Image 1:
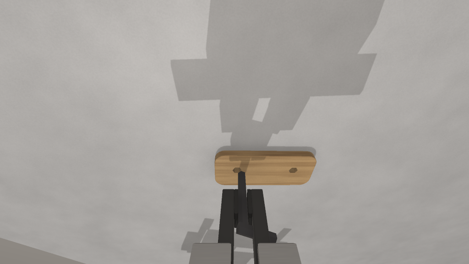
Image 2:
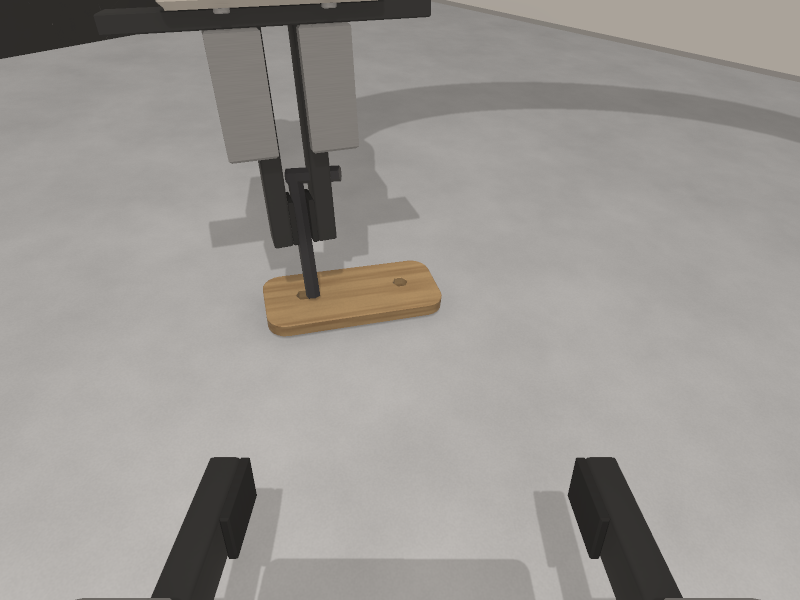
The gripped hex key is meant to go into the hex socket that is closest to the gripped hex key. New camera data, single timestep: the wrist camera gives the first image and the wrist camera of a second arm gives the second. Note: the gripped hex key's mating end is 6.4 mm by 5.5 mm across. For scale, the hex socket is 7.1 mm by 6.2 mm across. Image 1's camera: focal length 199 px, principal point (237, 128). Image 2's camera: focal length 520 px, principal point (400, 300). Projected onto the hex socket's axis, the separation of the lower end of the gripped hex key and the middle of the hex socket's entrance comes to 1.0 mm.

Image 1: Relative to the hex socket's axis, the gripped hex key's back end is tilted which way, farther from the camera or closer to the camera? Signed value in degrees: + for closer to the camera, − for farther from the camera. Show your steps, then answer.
If it were straight, the gripped hex key would be seen about 50° from end-on
It's seen about 33° from end-on
Its back end leans 50 - 33 = 17° closer to the camera, so its tip points farther from the camera
=> +17

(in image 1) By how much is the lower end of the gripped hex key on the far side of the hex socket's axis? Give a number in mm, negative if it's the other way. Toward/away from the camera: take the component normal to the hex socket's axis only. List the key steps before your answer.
Image 1: tip at (241, 174), hex socket at (237, 170)
Image 2: tip at (313, 296), hex socket at (304, 294)
Let g be the gap along the axis, d the offset away from image 1's camera, and s the offset to the right in image 1
s ≈ 3.4 mm
In image 1 it looks 3.1 mm out along the axis: 0.76 g + 0.65 d - 0.01 s = 3.1
In image 2 it looks -1.1 mm out along the axis: 0.77 g - 0.63 d + 0.12 s = -1.1
Solving: g = 1.0 mm, d = 3.6 mm
=> +3.6

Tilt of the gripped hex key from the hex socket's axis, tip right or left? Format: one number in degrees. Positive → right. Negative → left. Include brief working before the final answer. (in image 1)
Tip at (241, 174)
50 mm back along its center line: (243, 224)
If it were straight, that would be at (246, 240)
The difference has a component of 2.1 px left
At about 1.73 px/mm, that's 2.1 / 1.73 = 1.2 mm
Its back end leans asin(1.2 / 50) = 1° that way, so its tip points right
=> +1

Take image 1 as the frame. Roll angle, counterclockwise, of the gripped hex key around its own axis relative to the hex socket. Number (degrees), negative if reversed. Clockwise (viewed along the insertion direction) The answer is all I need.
-20

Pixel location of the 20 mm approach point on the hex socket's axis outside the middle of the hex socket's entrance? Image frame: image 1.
(238, 192)

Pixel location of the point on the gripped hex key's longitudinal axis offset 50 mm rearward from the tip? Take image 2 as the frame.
(295, 185)

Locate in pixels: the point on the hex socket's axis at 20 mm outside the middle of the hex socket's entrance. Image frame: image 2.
(301, 258)

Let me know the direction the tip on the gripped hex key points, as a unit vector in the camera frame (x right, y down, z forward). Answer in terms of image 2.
[0.07, 0.90, 0.42]

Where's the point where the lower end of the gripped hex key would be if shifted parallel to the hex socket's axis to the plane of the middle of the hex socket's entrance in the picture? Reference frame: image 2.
(313, 298)

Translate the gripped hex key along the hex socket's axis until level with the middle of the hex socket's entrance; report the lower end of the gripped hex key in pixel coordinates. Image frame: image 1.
(241, 173)

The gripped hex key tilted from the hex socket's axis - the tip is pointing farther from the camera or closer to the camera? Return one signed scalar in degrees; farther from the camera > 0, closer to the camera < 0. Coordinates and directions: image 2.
-17

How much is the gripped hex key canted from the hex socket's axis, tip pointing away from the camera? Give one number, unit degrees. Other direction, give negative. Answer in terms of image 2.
-17
